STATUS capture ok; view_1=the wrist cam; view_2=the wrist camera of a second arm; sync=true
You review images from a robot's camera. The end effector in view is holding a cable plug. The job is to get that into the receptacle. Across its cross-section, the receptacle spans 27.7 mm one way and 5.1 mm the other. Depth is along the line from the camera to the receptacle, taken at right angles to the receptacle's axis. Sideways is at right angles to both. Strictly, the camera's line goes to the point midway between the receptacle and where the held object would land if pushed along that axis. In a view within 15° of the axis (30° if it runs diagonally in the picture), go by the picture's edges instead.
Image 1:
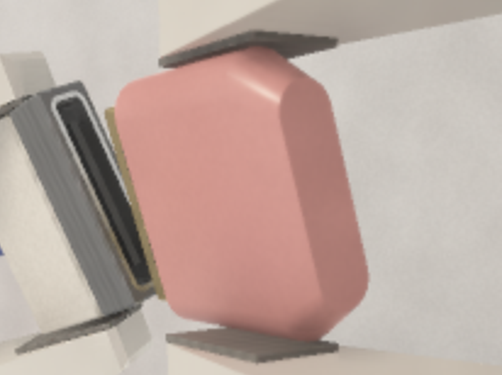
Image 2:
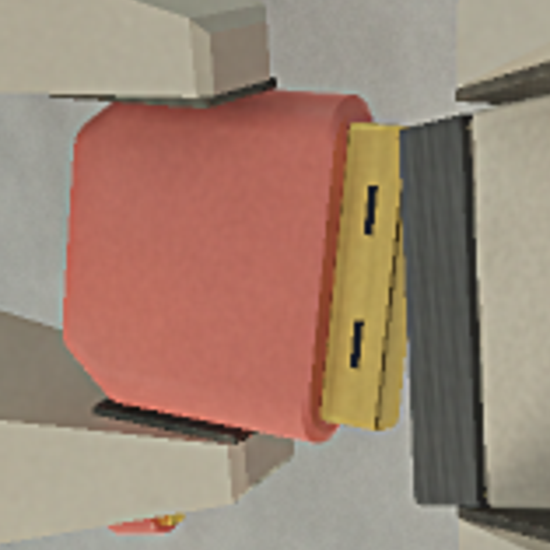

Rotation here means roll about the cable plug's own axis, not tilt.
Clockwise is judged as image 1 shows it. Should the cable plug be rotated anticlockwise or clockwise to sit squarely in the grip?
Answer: clockwise

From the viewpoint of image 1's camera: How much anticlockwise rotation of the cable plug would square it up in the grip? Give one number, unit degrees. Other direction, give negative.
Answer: -17
